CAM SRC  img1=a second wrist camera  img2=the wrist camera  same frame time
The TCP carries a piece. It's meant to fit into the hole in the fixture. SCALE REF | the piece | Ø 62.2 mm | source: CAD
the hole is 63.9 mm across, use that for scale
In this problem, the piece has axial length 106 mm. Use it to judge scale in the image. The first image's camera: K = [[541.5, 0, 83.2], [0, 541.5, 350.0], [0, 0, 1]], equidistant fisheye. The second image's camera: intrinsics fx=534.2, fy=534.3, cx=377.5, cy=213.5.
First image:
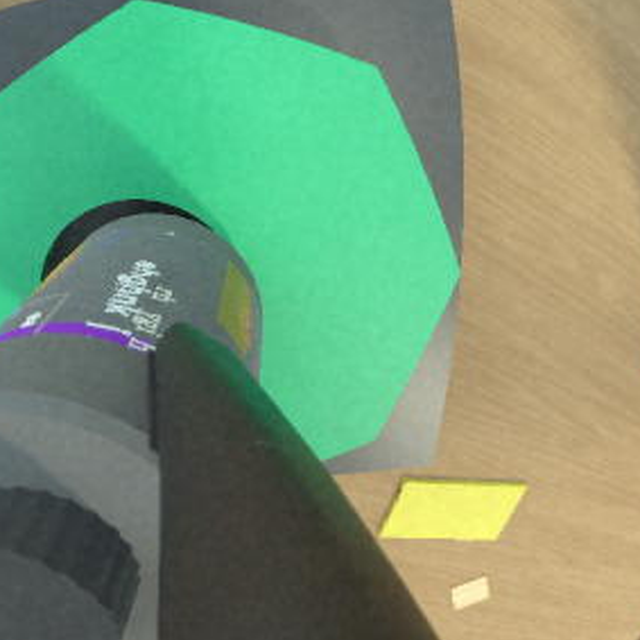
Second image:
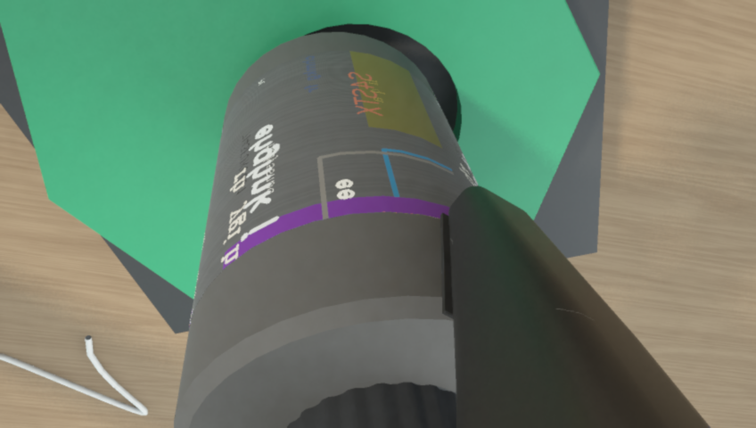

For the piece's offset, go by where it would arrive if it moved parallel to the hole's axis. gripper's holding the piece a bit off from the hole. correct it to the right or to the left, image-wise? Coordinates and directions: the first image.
to the left
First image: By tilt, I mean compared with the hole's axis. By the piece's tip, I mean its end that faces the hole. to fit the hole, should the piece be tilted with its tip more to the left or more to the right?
left
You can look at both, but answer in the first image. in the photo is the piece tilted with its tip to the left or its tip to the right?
right
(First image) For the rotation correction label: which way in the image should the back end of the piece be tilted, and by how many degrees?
Right, 5°
